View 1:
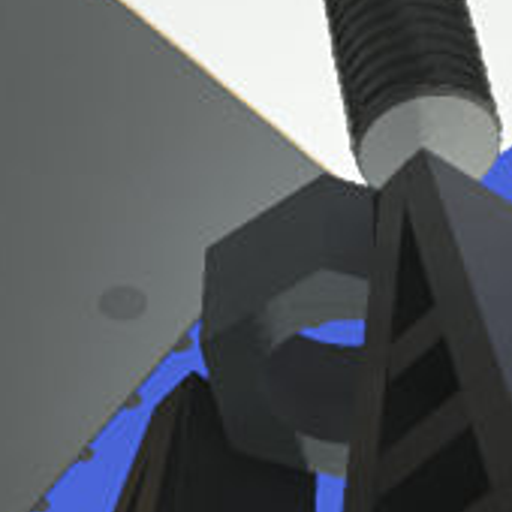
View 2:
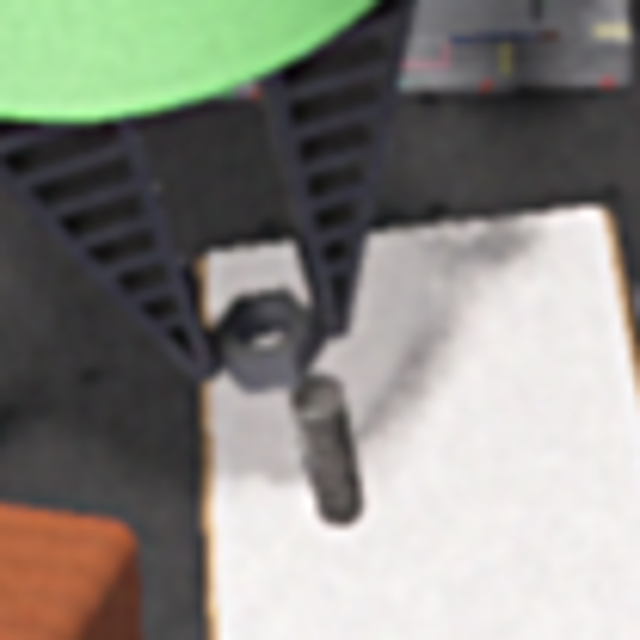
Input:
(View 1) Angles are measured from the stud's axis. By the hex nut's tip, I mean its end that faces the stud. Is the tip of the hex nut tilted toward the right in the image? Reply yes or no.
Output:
yes
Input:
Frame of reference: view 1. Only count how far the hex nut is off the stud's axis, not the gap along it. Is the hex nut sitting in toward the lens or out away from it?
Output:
out
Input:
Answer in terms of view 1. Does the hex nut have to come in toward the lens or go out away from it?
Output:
in
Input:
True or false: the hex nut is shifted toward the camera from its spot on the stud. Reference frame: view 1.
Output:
False
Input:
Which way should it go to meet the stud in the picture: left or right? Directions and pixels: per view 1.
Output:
Right
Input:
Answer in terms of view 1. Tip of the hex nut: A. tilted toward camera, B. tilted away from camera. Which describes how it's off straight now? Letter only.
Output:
B
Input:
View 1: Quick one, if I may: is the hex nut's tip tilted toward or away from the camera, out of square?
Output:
Away
